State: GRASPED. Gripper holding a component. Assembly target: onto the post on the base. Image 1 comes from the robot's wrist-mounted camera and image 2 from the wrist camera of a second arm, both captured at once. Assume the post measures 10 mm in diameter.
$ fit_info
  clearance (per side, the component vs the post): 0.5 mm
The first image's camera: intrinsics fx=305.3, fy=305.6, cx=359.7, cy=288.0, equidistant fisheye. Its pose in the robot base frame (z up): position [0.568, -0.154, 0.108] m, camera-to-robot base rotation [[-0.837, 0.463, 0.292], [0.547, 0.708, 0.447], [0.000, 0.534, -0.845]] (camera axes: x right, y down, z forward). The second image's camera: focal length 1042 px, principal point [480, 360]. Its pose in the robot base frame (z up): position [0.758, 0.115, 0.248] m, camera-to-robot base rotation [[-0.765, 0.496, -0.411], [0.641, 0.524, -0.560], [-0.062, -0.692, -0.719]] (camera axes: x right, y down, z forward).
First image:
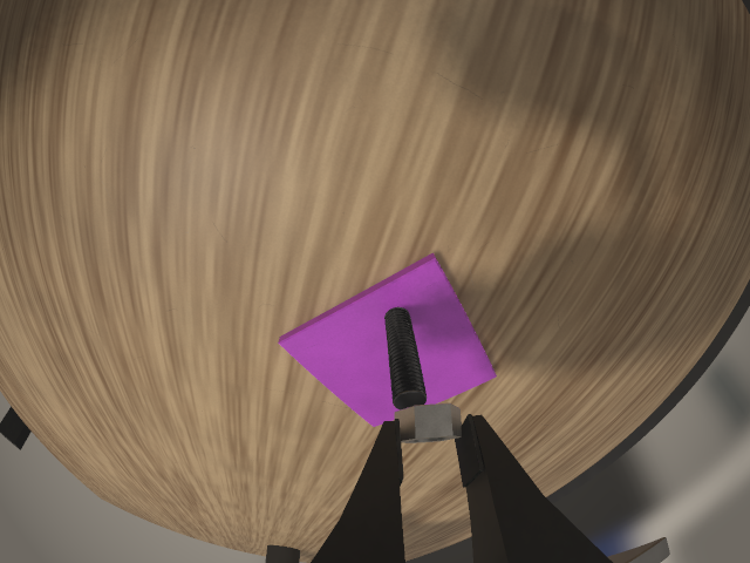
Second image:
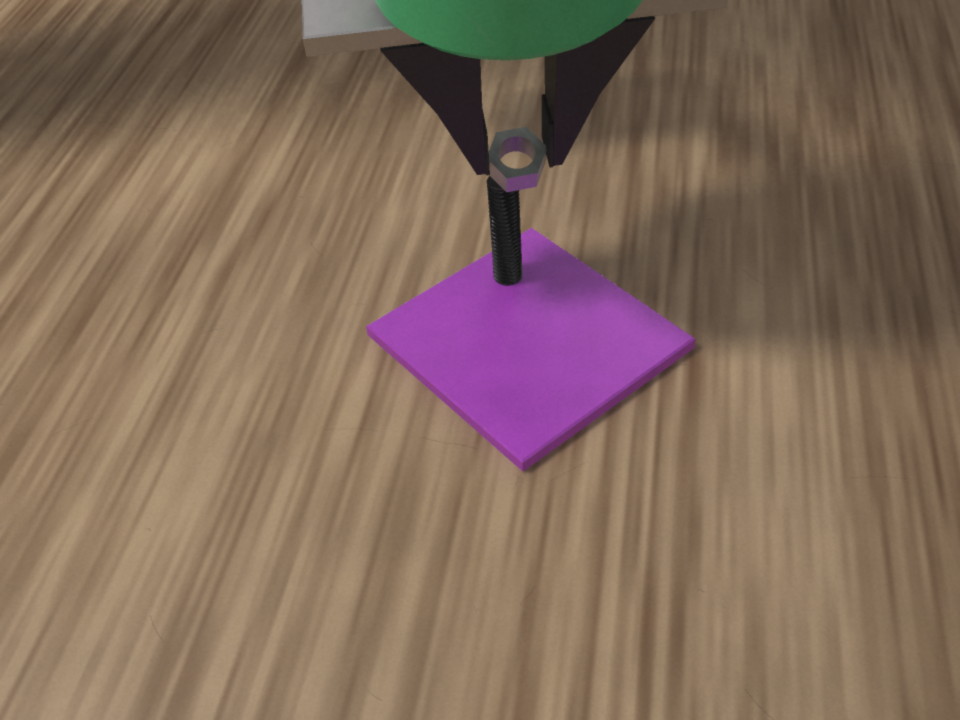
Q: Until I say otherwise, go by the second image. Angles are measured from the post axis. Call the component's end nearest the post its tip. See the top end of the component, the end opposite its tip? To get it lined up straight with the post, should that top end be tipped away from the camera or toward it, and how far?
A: Away from the camera, 24 degrees.
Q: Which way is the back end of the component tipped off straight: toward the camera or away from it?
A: The back end is tipped toward the camera.
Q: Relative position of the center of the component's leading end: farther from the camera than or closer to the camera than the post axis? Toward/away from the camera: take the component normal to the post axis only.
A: farther
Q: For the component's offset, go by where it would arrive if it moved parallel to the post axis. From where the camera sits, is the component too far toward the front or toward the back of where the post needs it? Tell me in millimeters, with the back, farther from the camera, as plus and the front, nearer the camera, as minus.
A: +1.1 mm
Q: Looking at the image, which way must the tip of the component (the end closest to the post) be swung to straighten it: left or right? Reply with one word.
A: right
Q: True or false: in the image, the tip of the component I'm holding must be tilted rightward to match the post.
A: True
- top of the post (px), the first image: [410, 402]
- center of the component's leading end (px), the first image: [427, 409]
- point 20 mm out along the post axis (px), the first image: [418, 465]
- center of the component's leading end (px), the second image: [516, 167]
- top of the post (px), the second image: [502, 179]
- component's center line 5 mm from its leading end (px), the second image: [516, 158]
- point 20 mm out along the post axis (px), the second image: [499, 123]
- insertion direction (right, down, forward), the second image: [0.06, 0.69, 0.72]
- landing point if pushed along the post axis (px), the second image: [516, 176]
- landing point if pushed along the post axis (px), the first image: [425, 400]
